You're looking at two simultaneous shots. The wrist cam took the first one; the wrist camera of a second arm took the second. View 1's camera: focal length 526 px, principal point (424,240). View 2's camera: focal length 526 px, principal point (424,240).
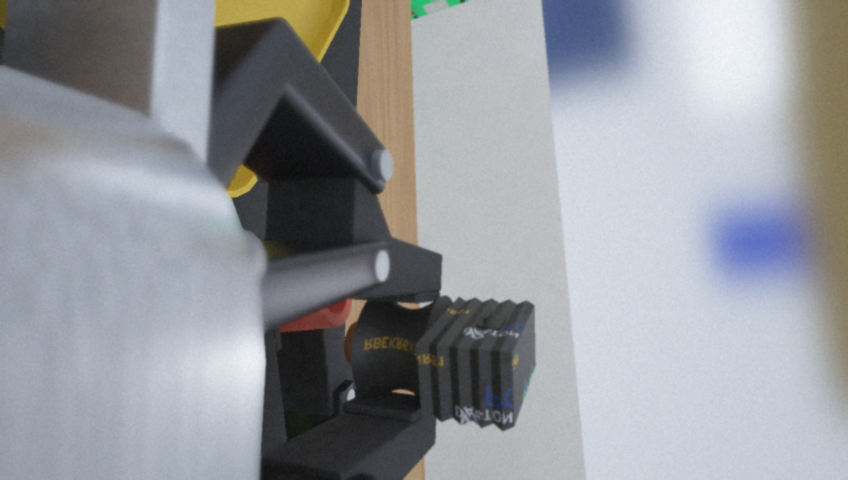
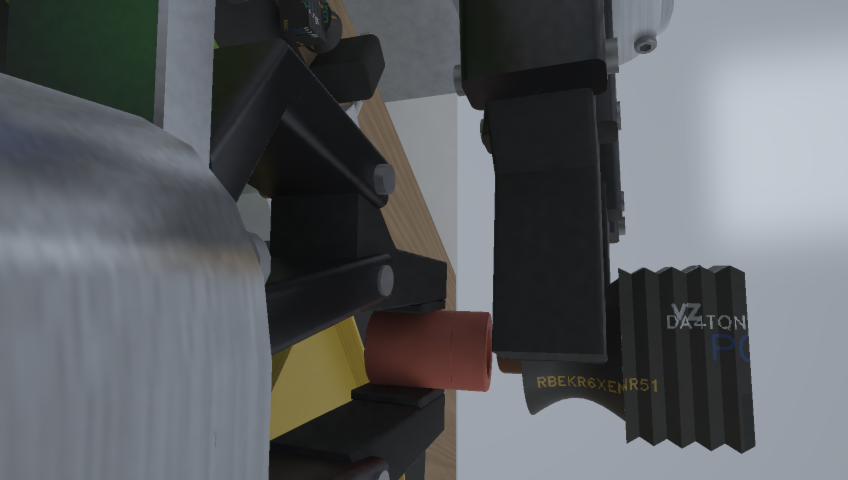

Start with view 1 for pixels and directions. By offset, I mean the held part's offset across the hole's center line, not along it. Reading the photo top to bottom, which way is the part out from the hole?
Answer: Toward the bottom

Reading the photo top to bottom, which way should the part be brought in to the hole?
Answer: Toward the top

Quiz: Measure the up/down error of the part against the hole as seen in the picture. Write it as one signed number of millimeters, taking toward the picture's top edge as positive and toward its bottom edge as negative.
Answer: -11.8 mm

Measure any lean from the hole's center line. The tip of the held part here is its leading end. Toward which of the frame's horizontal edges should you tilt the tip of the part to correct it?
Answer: Toward the bottom edge

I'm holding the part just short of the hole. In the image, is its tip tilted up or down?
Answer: Up
